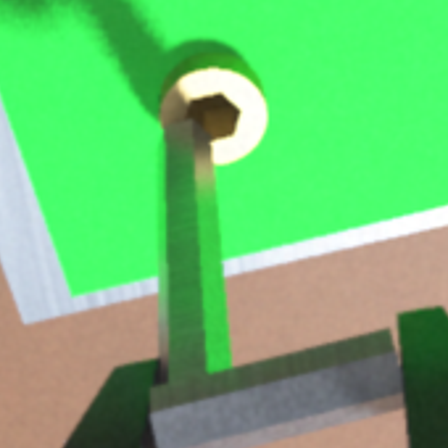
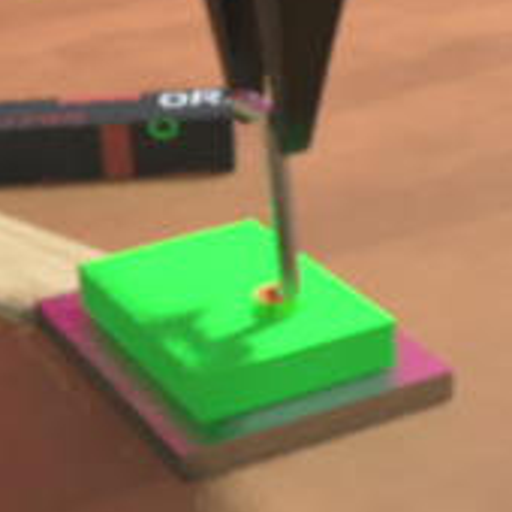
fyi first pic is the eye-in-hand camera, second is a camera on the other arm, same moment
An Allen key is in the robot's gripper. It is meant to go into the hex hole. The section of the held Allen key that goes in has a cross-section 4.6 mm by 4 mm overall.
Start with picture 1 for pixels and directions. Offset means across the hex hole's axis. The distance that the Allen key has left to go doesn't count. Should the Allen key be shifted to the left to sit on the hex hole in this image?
No
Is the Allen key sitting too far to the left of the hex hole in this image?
Yes
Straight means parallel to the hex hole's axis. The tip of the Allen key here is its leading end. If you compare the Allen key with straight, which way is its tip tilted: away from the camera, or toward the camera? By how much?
Away from the camera, 2 degrees
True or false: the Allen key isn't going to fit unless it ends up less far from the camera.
True
